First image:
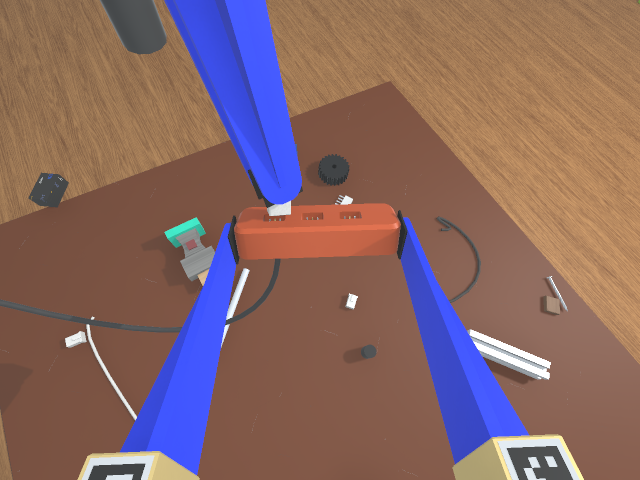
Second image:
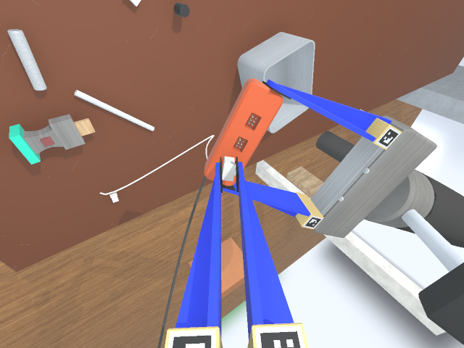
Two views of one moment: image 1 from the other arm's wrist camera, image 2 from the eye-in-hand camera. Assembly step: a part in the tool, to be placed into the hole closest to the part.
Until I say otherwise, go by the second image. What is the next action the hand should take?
Swing the part's back end 5.1° away from the camera, pivoting on its tip. Roll it 16.1° clockwise, as seen from its back end. Shift the part 0.26 cm away from the camera. Then push it straight in.
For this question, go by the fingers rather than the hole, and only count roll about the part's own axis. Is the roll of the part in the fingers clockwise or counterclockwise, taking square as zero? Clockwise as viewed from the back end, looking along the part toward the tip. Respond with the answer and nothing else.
Clockwise
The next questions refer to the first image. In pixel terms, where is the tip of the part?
(278, 212)
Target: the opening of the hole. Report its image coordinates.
(274, 217)
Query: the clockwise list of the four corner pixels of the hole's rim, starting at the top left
(264, 214), (286, 213), (284, 220), (262, 221)
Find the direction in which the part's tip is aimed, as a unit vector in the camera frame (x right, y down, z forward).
[-0.06, 0.87, 0.48]
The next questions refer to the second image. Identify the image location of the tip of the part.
(228, 163)
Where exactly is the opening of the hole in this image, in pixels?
(228, 165)
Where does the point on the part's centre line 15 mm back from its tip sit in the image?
(228, 171)
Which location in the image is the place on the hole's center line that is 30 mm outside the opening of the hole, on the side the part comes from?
(229, 187)
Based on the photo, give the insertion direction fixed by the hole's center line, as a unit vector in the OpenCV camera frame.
[-0.03, -0.51, 0.86]
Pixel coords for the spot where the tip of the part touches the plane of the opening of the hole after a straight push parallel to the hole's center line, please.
(228, 162)
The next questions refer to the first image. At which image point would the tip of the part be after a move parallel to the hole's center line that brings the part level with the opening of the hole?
(279, 215)
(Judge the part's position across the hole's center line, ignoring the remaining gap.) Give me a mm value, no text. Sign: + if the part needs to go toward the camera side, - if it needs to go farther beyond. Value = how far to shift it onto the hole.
1.2
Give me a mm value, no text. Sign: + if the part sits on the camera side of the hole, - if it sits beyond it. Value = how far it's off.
-1.2
